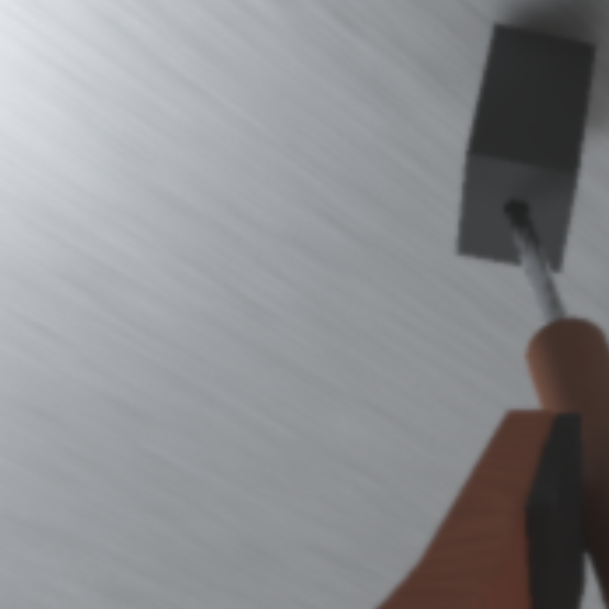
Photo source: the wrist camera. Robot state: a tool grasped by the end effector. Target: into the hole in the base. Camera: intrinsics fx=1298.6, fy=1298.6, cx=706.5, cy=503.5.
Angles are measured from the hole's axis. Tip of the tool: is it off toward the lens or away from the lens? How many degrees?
Away from the lens, 14°
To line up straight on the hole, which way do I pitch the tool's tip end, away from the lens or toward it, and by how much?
Toward the lens, 14°
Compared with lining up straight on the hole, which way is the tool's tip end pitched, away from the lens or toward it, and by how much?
Away from the lens, 14°
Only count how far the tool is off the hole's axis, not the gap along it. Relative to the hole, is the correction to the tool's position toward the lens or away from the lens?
Away from the lens
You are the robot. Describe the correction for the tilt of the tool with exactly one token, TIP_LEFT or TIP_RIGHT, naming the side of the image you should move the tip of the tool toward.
TIP_RIGHT
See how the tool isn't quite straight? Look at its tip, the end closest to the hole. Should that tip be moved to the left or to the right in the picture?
Right
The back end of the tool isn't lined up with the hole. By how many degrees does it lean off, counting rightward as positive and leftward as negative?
+15°
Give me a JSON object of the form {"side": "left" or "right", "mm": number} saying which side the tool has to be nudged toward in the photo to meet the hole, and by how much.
{"side": "right", "mm": 0.9}
